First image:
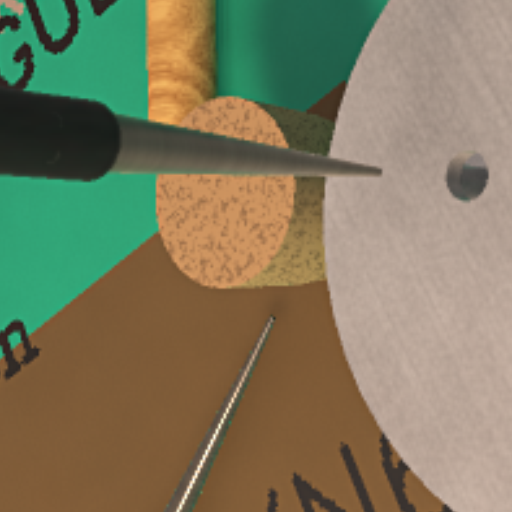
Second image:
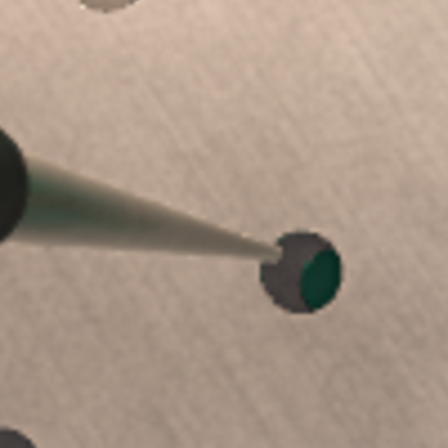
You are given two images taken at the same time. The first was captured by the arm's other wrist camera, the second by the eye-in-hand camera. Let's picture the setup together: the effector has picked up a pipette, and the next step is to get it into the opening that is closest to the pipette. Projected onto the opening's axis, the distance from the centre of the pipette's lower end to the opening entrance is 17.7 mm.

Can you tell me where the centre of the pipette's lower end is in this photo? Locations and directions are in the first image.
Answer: (378, 171)

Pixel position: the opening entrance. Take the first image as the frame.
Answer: (466, 175)

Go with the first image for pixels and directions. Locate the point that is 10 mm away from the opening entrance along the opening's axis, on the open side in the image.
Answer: (417, 170)

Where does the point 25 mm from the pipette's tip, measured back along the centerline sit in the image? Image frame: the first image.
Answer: (265, 159)

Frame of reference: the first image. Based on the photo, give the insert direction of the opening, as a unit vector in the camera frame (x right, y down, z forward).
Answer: [0.69, 0.04, 0.72]

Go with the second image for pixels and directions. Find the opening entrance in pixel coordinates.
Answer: (301, 272)

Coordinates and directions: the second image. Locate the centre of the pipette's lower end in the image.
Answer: (274, 253)

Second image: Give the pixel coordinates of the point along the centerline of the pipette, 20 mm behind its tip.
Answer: (182, 234)

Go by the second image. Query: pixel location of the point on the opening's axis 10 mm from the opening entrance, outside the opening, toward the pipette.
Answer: (287, 268)

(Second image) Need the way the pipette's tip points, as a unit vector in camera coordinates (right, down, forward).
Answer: [0.31, 0.04, 0.95]

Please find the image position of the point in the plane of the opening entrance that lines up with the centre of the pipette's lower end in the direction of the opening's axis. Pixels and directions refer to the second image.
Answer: (299, 262)

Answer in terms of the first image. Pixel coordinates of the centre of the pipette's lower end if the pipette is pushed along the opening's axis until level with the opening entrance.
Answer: (467, 181)

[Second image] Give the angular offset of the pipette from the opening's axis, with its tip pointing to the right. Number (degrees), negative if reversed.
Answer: +10.8

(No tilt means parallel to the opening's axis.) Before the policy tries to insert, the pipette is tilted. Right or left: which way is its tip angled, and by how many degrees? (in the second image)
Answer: Right, 10.8 degrees

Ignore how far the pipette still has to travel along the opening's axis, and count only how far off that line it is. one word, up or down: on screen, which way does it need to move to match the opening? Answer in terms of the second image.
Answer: down

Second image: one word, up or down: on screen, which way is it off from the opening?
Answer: up

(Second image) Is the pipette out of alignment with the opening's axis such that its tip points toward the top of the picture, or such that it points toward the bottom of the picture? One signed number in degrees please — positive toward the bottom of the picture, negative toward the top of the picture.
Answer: +1.4

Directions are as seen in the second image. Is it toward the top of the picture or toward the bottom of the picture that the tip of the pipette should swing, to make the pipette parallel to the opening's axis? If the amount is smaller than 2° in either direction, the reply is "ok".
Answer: ok
